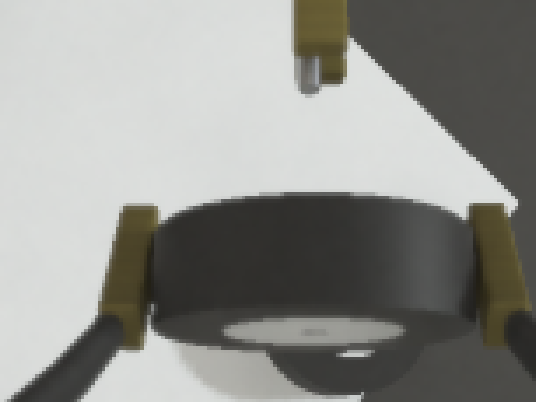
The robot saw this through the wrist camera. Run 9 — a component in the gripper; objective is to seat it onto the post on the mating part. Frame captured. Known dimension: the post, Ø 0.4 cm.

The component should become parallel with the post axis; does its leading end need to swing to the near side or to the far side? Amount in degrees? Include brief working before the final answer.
If it were straight, the component would be seen about 76° from end-on
It's seen about 76° from end-on
Its tail end leans 76 - 76 = 0°
Final answer: 0°
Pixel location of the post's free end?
(308, 93)
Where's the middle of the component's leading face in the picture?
(313, 233)
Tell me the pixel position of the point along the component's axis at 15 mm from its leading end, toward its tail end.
(313, 328)
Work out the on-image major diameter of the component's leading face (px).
317 px
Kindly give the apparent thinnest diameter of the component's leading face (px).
75 px
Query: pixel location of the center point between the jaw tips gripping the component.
(313, 225)
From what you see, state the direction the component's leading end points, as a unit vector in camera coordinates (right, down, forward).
[0.00, -0.94, 0.35]
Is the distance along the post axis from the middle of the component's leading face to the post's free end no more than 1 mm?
No
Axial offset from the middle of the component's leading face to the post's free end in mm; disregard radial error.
24.5 mm
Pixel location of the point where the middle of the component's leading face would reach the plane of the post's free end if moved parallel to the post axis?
(312, 88)
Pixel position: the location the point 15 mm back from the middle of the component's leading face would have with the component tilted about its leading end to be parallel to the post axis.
(313, 328)
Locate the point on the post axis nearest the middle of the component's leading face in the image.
(309, 237)
